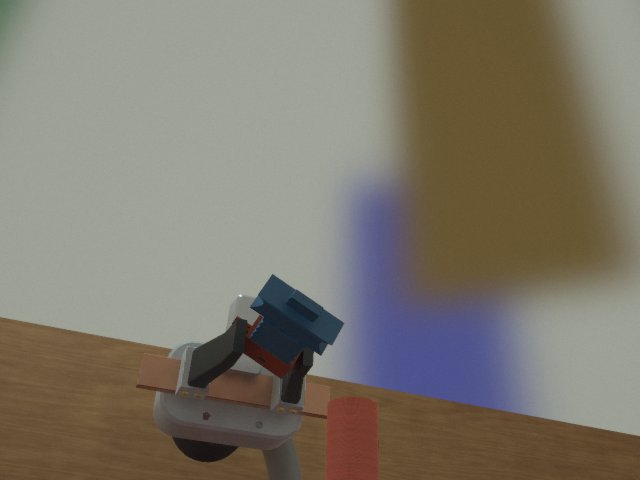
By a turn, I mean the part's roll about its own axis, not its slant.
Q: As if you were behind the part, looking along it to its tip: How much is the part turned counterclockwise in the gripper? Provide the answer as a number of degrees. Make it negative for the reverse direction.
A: 25
